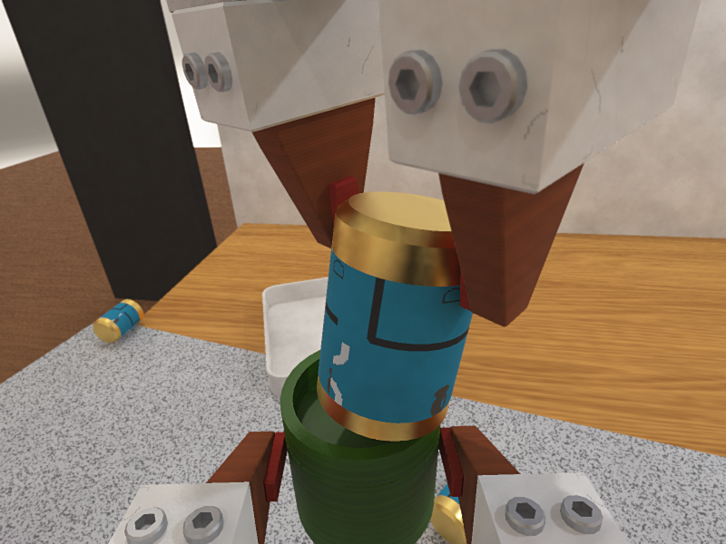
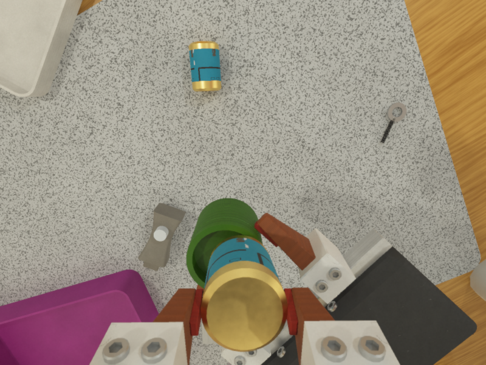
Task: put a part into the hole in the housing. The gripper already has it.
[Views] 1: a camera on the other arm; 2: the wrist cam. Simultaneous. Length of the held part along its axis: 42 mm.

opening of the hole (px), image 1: (361, 390)
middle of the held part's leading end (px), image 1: (380, 398)
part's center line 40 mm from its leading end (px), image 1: (413, 217)
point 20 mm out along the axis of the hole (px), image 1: (358, 317)
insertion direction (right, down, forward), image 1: [0.03, 0.87, 0.49]
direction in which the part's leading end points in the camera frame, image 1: [-0.13, 0.91, 0.39]
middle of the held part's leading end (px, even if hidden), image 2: (239, 263)
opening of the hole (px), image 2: (225, 260)
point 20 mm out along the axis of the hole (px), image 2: (223, 288)
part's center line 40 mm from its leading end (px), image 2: (244, 311)
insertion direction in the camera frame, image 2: [-0.02, -0.27, 0.96]
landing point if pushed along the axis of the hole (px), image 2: (239, 261)
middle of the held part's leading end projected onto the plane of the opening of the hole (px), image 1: (381, 406)
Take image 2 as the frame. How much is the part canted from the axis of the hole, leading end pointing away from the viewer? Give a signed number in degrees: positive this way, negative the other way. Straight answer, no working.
11
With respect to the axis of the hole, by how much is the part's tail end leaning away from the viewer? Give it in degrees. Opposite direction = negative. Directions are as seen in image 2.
-11
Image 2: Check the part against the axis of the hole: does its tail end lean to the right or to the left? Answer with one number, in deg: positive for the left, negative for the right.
-1
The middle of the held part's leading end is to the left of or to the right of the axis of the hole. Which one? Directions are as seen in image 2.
right
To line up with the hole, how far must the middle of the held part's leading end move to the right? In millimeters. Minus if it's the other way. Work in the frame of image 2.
-7
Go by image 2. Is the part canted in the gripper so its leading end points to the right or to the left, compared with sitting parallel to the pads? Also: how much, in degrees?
left, 3°
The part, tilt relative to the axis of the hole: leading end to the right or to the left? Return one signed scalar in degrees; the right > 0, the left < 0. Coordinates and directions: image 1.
-9
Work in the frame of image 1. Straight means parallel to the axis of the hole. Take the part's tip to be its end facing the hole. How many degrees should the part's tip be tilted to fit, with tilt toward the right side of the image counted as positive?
9°
